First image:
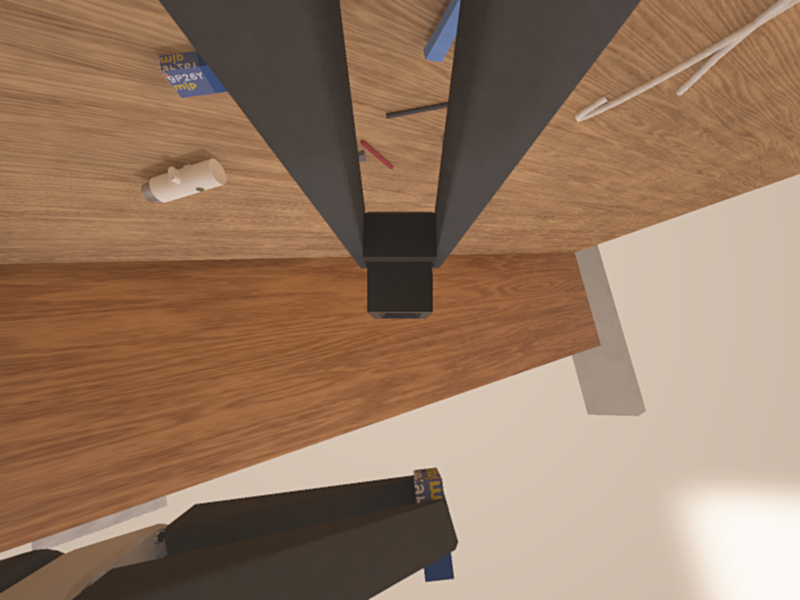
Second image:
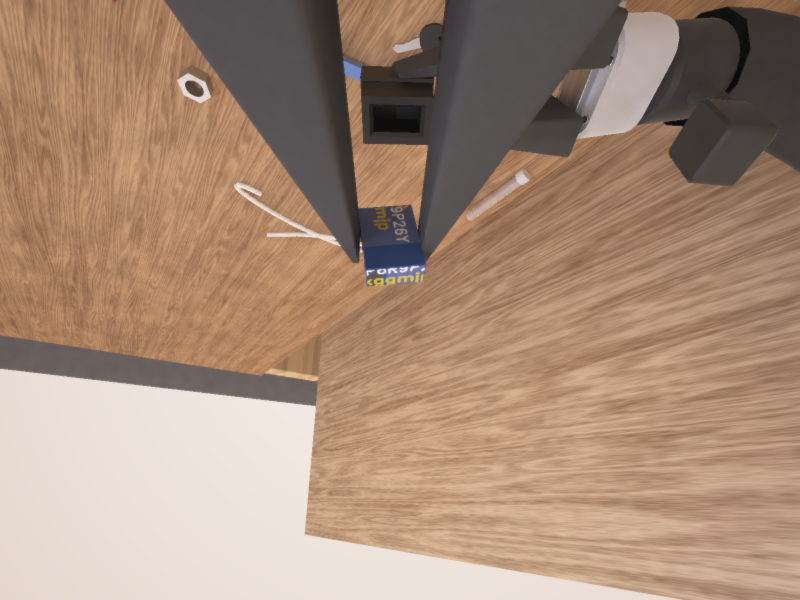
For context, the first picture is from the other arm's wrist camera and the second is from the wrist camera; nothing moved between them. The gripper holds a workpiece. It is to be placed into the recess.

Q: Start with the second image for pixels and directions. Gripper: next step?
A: Tilt the workpiece's rear end 8° to the left and 6° toward the viewer, pivoting on its leading end. Move the workpiece 6 mm to the right and 11 mm toward the viewer. Then guide it straight in.

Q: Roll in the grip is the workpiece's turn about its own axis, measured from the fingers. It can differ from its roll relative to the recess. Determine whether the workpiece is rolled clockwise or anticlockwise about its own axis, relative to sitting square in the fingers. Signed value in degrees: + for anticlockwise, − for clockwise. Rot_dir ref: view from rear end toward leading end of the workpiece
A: 0
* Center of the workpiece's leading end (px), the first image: (426, 473)
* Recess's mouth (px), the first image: (400, 315)
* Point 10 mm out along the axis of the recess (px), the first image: (400, 339)
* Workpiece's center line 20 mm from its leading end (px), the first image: (432, 527)
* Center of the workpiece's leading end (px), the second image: (384, 215)
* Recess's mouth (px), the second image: (397, 121)
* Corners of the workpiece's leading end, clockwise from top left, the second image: (358, 207), (411, 203), (409, 222), (359, 226)
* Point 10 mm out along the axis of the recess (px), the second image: (397, 130)
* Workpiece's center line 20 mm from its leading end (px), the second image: (390, 249)
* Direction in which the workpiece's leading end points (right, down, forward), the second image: [-0.15, -0.83, 0.55]
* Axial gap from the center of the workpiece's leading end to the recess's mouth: 66 mm
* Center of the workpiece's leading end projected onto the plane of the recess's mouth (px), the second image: (386, 141)
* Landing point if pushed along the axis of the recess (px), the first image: (425, 316)
